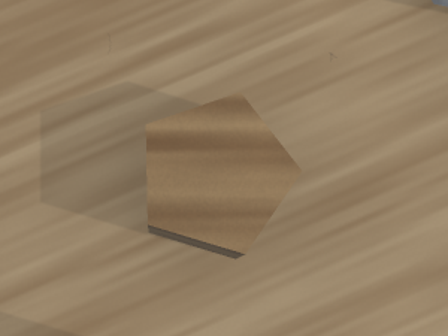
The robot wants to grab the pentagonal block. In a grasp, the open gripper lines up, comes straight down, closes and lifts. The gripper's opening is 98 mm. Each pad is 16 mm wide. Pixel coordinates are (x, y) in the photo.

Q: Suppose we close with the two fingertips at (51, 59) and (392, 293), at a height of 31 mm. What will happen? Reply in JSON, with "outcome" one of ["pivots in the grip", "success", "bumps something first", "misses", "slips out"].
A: {"outcome": "misses"}
